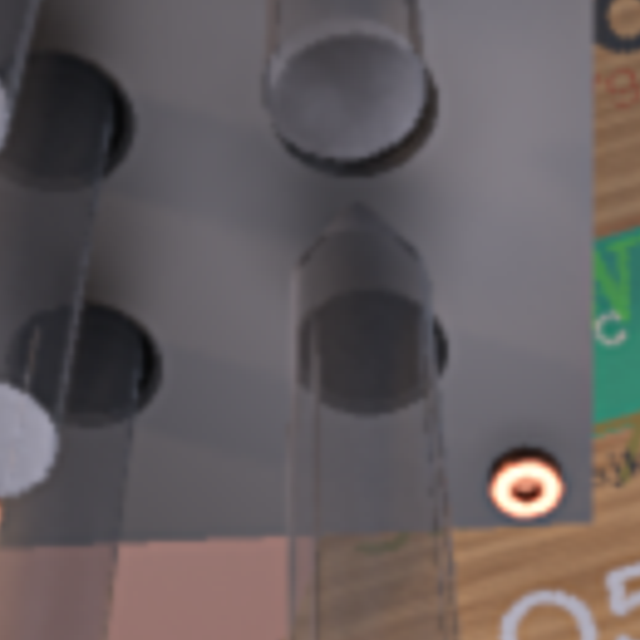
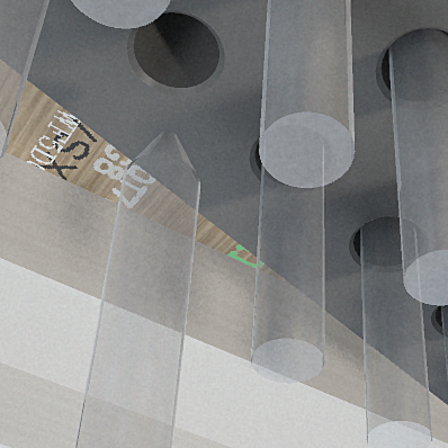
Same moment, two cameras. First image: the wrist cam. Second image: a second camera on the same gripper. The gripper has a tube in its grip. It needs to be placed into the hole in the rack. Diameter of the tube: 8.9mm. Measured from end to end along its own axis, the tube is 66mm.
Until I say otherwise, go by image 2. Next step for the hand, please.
It's lined up and straight, so push it straight in.
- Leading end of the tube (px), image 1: (357, 216)
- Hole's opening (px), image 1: (354, 106)
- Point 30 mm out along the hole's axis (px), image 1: (362, 356)
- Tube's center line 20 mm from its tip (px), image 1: (364, 406)
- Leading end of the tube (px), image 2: (168, 138)
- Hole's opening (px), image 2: (176, 55)
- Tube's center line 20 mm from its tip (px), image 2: (150, 261)
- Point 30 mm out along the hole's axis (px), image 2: (151, 220)
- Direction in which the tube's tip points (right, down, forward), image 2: [0.02, -0.82, 0.57]
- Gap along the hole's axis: 15.6 mm
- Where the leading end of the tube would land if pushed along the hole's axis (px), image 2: (179, 58)
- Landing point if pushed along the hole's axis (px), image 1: (354, 99)
